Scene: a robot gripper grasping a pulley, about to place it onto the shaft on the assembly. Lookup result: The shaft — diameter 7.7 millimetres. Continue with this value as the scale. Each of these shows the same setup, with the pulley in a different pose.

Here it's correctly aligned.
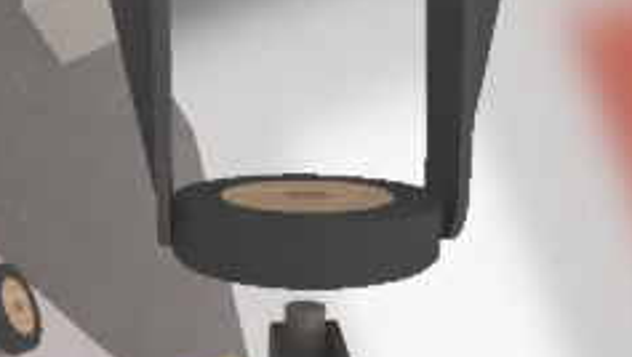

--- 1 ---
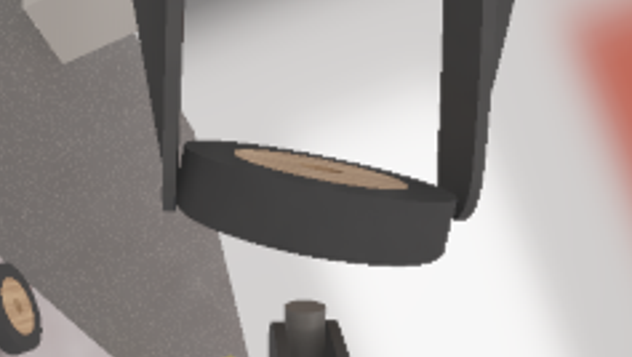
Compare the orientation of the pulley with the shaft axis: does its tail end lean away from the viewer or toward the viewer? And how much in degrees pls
2 deg away
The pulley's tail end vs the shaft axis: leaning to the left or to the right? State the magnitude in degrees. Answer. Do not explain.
10 deg right
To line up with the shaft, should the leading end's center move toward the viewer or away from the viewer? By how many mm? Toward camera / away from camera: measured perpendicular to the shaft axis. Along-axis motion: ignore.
2.9 mm away
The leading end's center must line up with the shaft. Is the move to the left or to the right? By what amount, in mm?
0.4 mm left
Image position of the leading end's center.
(309, 226)
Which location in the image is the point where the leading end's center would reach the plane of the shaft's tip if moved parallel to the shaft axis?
(307, 311)

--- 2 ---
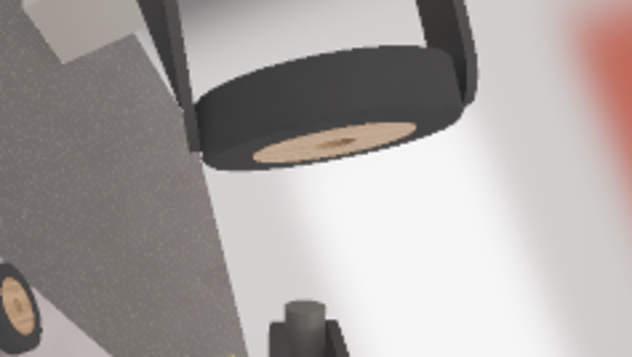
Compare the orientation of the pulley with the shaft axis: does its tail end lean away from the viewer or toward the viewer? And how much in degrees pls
16 deg away
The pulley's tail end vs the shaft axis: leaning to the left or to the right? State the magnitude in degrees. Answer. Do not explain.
11 deg left
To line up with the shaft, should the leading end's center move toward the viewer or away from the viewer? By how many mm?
4.2 mm toward
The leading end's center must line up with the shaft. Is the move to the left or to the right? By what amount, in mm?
4.7 mm left
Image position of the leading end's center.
(334, 143)
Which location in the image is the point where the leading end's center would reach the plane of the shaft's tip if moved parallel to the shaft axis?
(330, 299)

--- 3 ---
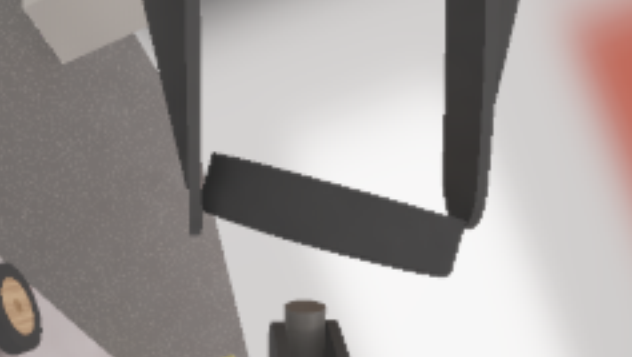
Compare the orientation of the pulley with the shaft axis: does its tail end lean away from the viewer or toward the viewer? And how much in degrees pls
11 deg away
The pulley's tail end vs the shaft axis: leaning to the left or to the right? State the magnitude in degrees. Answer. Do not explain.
14 deg right
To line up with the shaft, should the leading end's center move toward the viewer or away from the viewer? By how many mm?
2.5 mm toward
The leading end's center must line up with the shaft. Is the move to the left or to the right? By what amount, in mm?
3.1 mm left
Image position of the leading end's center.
(323, 242)
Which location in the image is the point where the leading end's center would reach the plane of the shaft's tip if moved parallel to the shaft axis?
(322, 302)

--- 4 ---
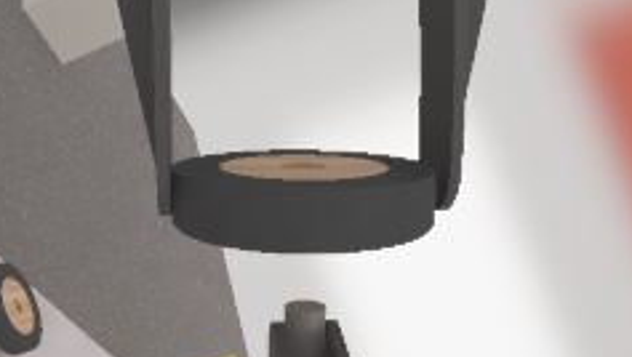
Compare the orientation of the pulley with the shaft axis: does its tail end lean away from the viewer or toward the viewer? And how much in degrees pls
0 deg
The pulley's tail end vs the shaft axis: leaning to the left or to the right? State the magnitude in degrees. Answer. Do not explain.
0 deg
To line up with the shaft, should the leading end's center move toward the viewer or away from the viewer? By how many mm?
4.0 mm toward
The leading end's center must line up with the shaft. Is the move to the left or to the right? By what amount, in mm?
0.7 mm right
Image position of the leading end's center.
(303, 222)
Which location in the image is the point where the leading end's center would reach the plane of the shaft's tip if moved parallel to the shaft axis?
(301, 299)

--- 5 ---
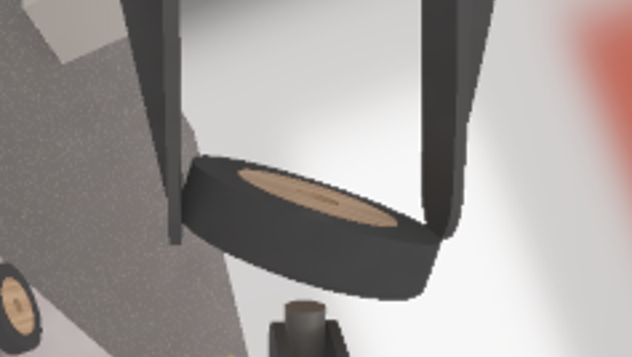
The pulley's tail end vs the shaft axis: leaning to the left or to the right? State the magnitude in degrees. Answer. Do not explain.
17 deg right
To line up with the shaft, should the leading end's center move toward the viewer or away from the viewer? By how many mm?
3.7 mm toward
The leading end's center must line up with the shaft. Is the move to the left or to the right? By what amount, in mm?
1.0 mm right
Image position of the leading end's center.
(300, 250)
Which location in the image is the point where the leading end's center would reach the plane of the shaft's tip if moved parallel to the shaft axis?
(299, 299)

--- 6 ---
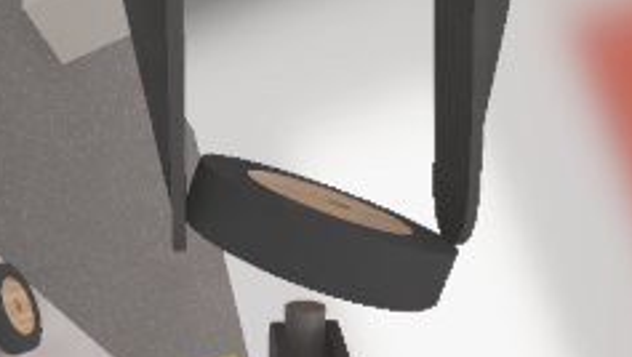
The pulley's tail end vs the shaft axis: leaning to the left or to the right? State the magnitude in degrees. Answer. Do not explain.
19 deg right
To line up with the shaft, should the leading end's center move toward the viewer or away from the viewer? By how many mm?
2.8 mm away
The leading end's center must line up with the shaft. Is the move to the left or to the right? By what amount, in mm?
0.7 mm left
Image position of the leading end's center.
(310, 256)
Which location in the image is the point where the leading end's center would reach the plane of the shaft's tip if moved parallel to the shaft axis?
(308, 311)

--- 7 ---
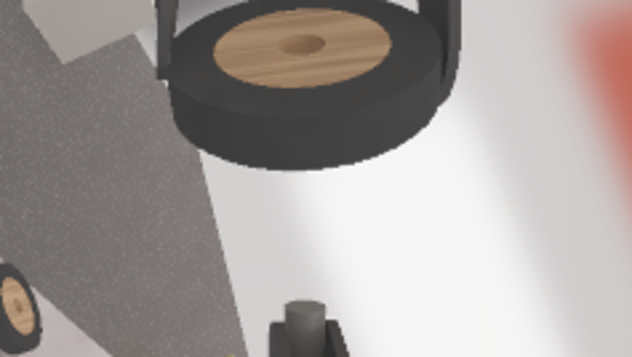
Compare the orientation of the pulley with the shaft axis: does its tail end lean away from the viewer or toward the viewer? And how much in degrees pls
26 deg toward
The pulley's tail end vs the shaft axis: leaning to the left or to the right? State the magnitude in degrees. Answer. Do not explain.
4 deg left
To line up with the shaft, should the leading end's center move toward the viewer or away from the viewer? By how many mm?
3.7 mm toward
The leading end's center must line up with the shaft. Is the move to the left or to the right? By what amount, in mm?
0.4 mm right
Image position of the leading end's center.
(305, 96)
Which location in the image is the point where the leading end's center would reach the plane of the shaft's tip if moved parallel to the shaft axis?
(302, 299)
